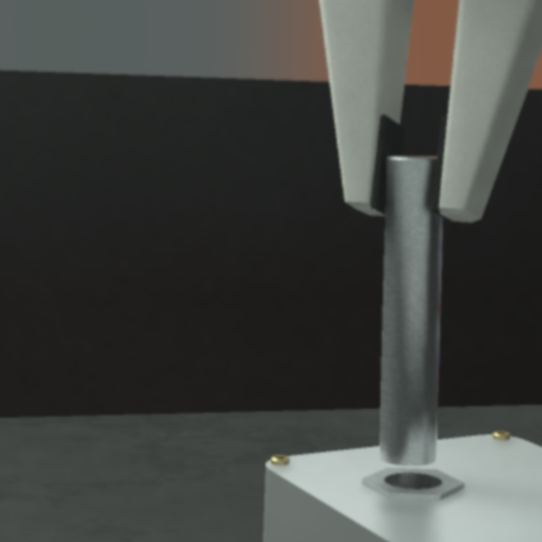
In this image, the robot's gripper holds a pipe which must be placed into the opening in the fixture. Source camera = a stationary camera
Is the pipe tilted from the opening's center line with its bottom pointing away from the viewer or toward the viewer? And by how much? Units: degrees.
0 deg
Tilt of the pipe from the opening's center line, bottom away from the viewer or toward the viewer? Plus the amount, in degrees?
0 deg
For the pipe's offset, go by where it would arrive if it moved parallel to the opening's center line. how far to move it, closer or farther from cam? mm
closer, 4.1 mm
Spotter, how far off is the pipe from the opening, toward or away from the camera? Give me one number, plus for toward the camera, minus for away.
-4.1 mm
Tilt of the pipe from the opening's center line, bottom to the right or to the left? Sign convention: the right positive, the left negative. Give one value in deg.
1
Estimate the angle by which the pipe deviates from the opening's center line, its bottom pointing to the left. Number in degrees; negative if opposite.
-1
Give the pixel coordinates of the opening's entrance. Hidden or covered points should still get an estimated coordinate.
x=413, y=480
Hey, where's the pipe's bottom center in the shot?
x=407, y=458
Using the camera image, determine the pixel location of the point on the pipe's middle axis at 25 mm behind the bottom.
x=410, y=367
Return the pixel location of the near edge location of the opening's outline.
x=412, y=489
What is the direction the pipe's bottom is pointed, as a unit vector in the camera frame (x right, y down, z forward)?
[-0.02, 1.00, 0.02]
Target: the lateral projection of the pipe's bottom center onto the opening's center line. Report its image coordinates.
x=413, y=462
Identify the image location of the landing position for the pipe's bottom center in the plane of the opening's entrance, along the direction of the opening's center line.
x=407, y=476
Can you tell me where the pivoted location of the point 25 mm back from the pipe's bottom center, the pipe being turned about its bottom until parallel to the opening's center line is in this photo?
x=411, y=367
